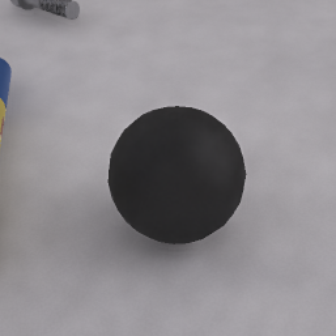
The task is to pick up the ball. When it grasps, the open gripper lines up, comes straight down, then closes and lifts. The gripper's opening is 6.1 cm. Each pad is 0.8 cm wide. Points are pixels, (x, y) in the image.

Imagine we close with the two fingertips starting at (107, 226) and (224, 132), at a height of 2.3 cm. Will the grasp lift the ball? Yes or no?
Yes
